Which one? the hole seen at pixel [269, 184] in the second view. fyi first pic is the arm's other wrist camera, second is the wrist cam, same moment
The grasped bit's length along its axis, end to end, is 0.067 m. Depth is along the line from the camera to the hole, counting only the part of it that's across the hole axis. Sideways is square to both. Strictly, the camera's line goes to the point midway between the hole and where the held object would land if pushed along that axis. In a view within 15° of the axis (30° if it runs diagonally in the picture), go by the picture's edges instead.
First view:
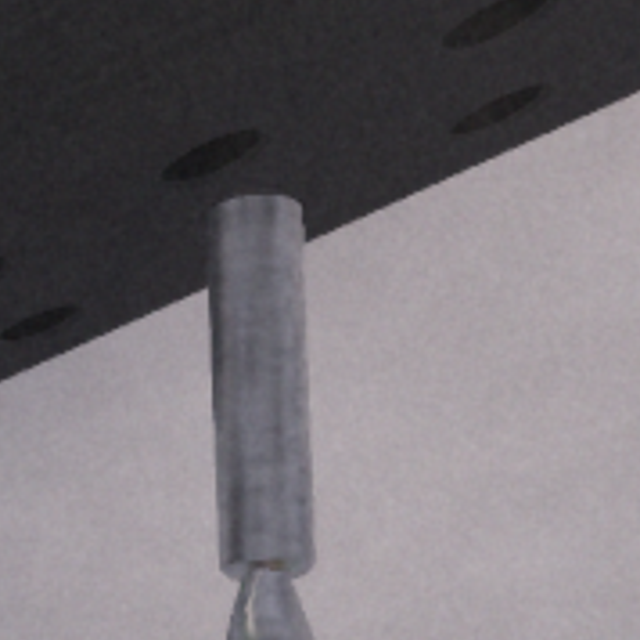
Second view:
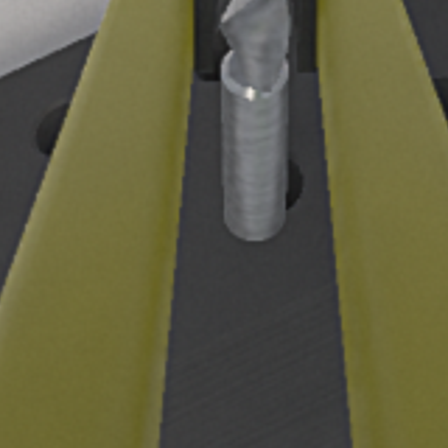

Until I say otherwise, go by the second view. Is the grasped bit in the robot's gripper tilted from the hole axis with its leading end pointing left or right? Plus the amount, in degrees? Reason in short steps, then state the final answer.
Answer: Leading end at (254, 216)
30 mm back along its center line: (254, 67)
If it were straight, that would be at (176, 68)
The difference has a component of 69.8 px right
At about 8.73 px/mm, that's 69.8 / 8.73 = 8.0 mm
Its back end leans asin(8.0 / 30) = 15° that way, so its leading end points left
Final answer: left, 15°

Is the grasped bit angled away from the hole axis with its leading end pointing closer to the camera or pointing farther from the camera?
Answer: farther

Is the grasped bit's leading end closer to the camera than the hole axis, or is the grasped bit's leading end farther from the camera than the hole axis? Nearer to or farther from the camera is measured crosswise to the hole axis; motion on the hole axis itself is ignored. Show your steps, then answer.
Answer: The second view: leading end at (254, 216), hole at (269, 184)
The first view: leading end at (253, 204), hole at (213, 161)
Let g be the gap along the axis, d the offset away from the second view's camera, and s the offset to the right in the second view
s ≈ -3.6 mm
In the second view it looks -2.5 mm out along the axis: 0.63 g + 0.78 d + 0.01 s = -2.5
In the first view it looks 4.3 mm out along the axis: 0.95 g + 0.3 d + 0.06 s = 4.3
Solving: g = 7.7 mm, d = -9.4 mm
Final answer: closer
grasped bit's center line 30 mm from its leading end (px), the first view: (267, 572)
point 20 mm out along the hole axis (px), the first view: (290, 376)
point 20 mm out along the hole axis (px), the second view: (222, 93)
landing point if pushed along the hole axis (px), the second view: (272, 249)
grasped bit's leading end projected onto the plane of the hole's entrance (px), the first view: (221, 115)
